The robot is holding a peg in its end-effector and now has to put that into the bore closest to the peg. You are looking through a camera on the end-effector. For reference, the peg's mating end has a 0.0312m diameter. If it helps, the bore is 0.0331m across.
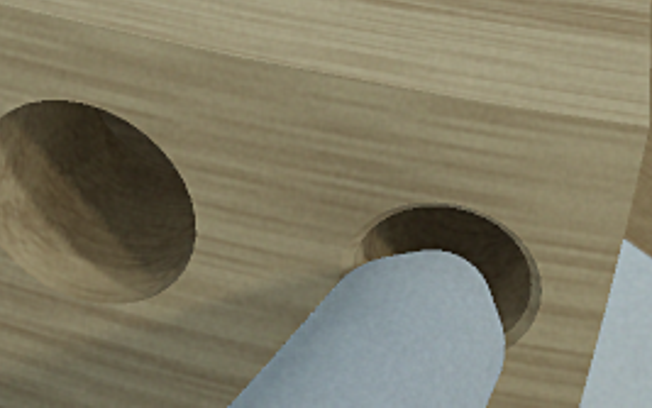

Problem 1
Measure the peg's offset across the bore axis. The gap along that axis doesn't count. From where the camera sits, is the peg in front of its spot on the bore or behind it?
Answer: in front

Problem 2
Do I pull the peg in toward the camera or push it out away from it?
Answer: Push it out away from the camera, 1.2 mm.

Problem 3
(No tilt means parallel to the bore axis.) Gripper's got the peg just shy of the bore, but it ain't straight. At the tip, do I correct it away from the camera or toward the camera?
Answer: Toward

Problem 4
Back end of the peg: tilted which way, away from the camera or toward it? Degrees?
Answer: Toward the camera, 13°

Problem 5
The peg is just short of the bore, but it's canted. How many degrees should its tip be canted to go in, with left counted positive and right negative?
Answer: +6°
